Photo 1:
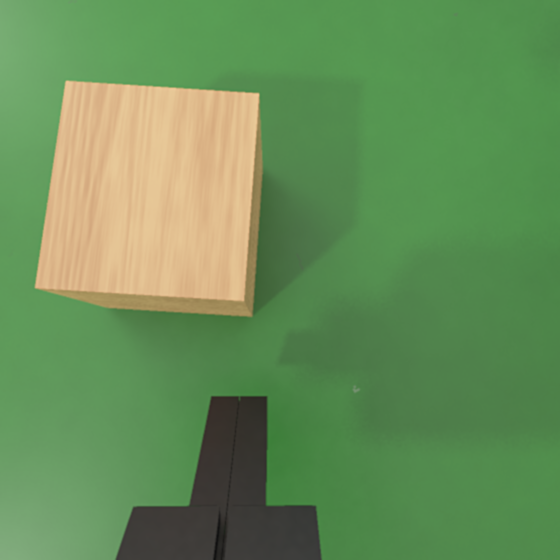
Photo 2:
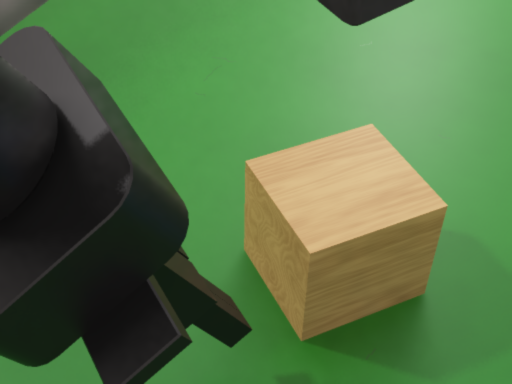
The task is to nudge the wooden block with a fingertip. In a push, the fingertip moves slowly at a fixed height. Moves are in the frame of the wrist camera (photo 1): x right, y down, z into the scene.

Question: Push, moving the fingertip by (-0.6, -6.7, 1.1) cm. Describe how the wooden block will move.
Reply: It slides, and turns counterclockwise by about 30° (seen from above).

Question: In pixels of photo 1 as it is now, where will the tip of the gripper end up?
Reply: (224, 202)

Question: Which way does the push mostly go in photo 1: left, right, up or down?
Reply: up

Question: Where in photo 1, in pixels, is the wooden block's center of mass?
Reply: (172, 215)

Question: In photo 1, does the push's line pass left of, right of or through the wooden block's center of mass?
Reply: Right of it
